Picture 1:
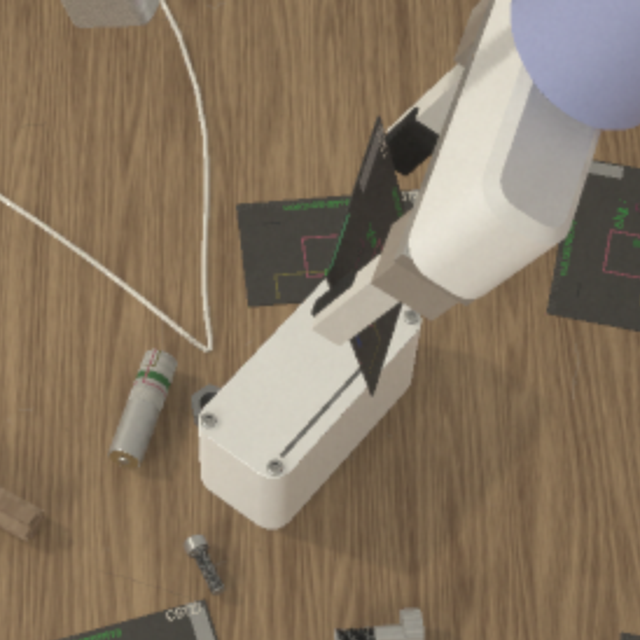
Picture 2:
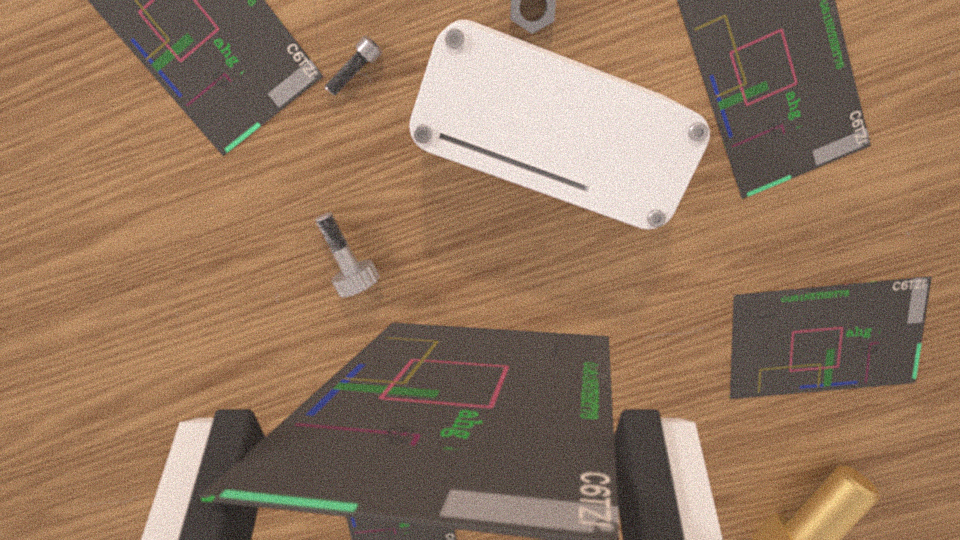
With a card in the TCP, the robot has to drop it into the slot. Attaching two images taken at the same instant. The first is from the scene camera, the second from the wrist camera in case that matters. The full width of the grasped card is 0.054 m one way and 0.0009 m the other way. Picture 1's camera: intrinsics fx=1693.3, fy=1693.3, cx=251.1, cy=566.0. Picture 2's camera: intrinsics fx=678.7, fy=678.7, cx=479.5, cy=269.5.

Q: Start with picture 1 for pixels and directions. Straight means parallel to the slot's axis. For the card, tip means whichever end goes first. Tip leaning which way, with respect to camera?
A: Away from the camera.
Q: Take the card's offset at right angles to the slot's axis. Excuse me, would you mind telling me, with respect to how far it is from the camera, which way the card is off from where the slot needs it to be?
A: Too near the camera
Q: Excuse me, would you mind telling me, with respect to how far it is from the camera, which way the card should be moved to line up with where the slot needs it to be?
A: Farther from the camera
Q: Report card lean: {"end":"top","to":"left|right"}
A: {"end":"top","to":"left"}
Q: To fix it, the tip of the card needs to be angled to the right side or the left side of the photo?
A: It needs to be angled to the left side.
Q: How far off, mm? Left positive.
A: -22 mm
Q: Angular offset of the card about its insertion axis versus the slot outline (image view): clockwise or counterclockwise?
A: counterclockwise
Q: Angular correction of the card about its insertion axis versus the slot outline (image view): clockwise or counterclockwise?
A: clockwise
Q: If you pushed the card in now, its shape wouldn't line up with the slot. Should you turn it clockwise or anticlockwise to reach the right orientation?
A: Turn it clockwise.
